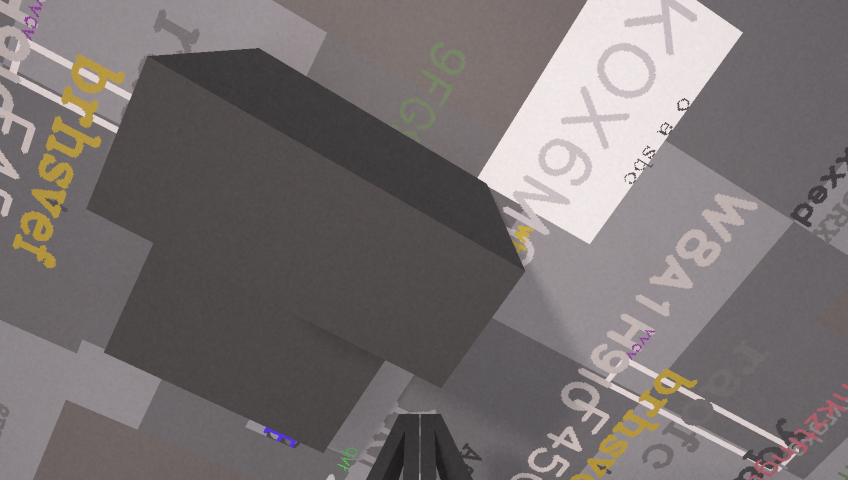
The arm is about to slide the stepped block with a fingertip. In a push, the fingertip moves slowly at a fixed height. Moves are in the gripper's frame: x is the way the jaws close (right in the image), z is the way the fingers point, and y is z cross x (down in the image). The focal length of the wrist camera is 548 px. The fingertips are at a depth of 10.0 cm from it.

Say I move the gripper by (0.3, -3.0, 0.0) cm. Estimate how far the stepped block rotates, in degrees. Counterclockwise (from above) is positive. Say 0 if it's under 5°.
21

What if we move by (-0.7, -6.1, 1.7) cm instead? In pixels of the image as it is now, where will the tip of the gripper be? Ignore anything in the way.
(380, 69)
